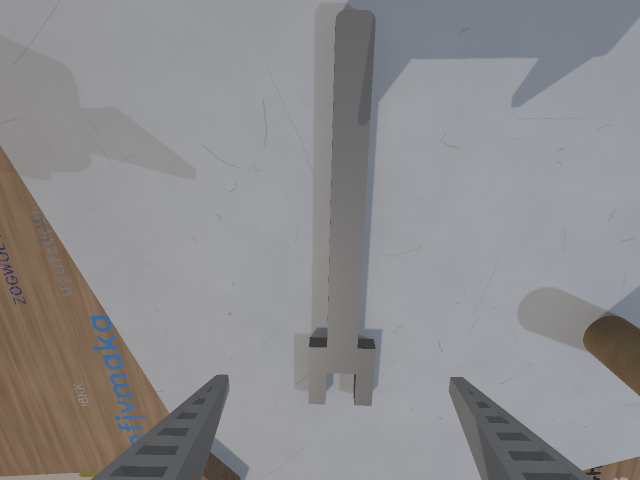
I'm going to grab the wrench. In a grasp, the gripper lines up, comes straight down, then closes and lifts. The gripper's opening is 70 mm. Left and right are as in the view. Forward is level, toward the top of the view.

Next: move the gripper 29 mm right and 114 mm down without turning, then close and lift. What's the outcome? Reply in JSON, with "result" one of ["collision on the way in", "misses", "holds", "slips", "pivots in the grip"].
{"result": "holds"}

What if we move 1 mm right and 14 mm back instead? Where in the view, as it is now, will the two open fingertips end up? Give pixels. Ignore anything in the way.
(235, 416) and (447, 419)

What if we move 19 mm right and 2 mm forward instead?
(287, 378) and (510, 381)

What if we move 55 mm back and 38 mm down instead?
(259, 424) and (410, 426)
